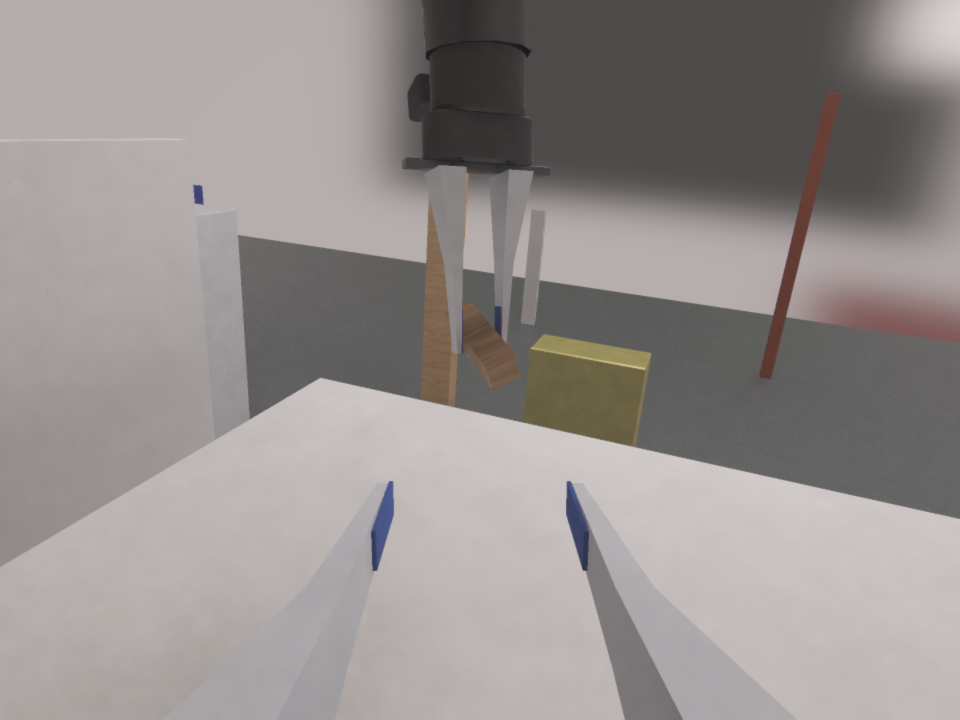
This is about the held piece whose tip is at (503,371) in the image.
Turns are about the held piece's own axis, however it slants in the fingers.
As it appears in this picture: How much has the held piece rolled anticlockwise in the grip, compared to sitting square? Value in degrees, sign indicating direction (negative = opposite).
24.6

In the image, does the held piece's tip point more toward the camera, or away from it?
Toward

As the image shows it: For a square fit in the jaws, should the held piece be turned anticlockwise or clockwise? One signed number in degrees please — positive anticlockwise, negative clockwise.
-24.6
